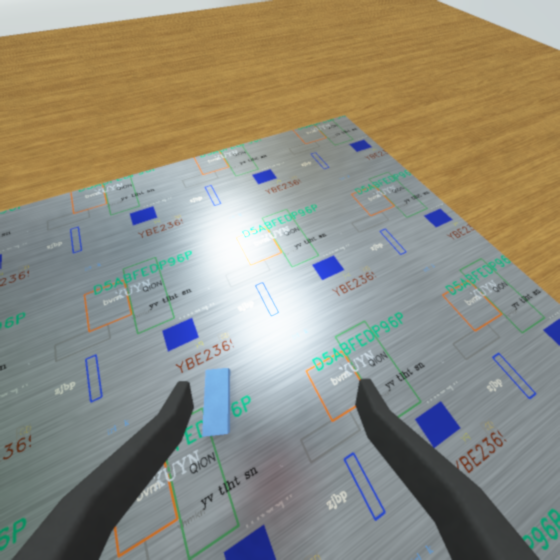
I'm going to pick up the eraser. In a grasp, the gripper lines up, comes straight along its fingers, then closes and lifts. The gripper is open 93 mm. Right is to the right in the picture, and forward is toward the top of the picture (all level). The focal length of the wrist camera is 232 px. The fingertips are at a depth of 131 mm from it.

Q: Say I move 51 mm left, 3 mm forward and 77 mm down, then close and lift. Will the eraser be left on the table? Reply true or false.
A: false
